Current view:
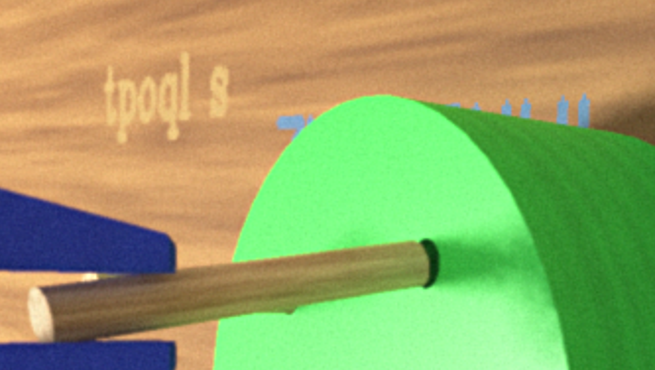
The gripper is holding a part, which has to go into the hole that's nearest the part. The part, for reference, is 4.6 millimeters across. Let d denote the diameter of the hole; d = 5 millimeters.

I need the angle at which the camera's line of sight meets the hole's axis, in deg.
60.0°
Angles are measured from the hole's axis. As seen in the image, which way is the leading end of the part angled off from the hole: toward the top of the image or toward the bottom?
top
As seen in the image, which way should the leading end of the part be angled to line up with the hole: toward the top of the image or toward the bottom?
bottom
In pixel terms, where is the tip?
(415, 263)
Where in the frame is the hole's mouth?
(425, 263)
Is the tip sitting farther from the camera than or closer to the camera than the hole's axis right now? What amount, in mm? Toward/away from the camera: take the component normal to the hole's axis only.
Farther, 1 mm
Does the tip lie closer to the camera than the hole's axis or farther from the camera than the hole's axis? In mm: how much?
Farther, 1 mm
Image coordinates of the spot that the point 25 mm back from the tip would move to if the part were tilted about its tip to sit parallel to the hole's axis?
(108, 252)
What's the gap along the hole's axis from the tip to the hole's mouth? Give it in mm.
1 mm
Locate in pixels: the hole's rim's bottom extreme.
(425, 288)
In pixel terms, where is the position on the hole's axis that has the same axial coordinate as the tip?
(420, 263)
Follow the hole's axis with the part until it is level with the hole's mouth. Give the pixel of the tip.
(420, 263)
